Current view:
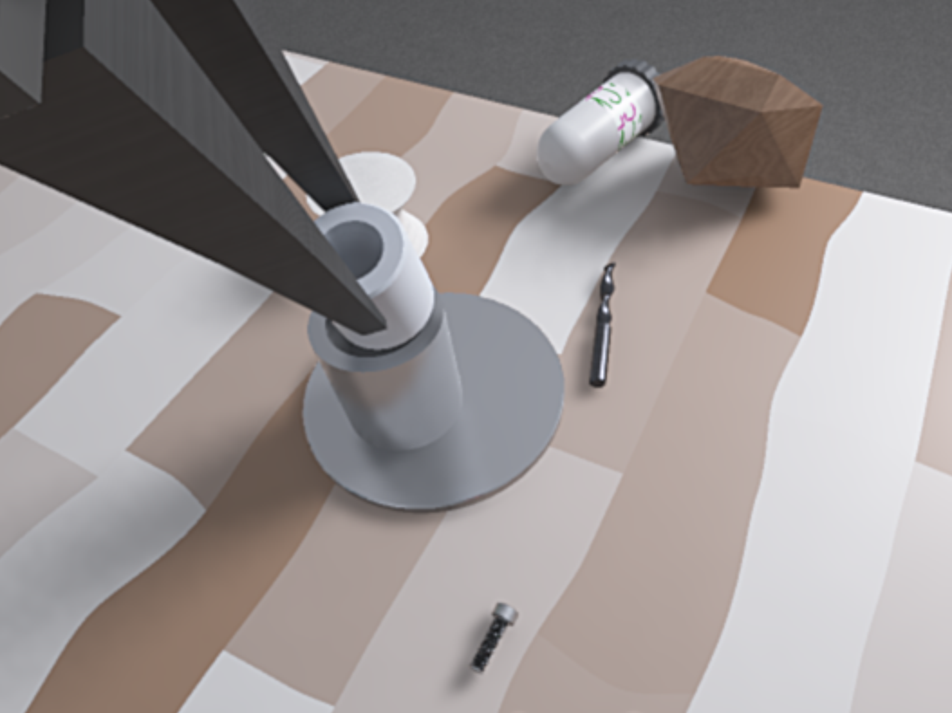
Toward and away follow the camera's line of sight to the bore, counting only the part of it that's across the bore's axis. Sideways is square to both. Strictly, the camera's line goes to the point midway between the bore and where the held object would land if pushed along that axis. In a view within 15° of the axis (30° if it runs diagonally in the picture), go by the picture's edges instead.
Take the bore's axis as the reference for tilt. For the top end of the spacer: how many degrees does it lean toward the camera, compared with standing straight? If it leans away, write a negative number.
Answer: +12°
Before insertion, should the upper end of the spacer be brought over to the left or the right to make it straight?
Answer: right
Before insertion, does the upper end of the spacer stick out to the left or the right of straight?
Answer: left
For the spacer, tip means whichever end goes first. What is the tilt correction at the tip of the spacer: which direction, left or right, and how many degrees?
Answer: Left, 9°
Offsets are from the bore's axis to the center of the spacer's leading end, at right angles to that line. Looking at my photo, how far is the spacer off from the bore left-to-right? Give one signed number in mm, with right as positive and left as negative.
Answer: +4 mm
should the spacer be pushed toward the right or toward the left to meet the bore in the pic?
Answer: toward the left
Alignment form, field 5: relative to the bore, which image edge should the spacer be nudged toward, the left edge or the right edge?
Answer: Left edge
